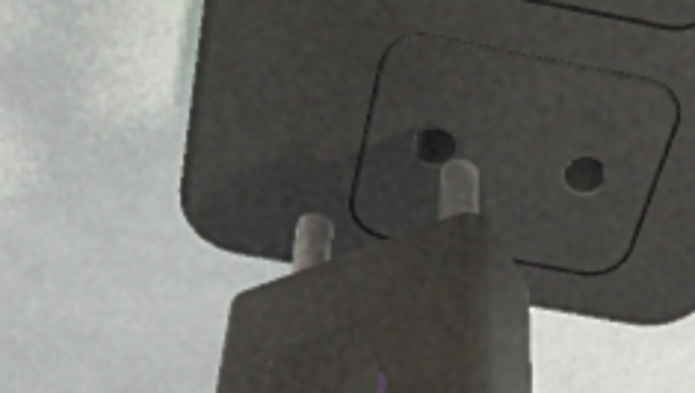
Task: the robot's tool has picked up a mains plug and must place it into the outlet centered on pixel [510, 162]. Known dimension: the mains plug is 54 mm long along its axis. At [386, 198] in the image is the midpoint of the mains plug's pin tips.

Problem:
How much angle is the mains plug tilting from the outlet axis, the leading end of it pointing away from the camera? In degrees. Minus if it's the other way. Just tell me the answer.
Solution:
-3
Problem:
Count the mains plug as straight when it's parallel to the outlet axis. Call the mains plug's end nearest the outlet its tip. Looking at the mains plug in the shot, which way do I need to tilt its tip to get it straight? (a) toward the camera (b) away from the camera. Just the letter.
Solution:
b
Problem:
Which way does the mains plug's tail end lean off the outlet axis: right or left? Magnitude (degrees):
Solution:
0°
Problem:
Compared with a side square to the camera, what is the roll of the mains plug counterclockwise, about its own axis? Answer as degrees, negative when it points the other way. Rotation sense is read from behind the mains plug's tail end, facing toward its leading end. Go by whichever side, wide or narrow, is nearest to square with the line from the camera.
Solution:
+29
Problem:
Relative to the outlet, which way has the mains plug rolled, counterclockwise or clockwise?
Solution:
counterclockwise
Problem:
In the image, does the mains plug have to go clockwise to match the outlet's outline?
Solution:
Yes.
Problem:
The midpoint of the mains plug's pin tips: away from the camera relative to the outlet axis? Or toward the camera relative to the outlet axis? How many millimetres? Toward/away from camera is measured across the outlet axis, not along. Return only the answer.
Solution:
toward, 1 mm
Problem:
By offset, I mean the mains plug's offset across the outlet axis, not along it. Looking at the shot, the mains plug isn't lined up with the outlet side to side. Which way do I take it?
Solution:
Right
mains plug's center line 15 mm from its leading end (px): [380, 279]
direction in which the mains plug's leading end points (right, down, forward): [0.03, -0.71, 0.70]
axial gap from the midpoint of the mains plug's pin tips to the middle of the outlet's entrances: 9 mm
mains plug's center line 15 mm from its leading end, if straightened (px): [381, 274]
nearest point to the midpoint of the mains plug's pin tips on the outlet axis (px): [512, 204]
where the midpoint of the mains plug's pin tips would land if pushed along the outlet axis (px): [388, 156]
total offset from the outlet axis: 15 mm
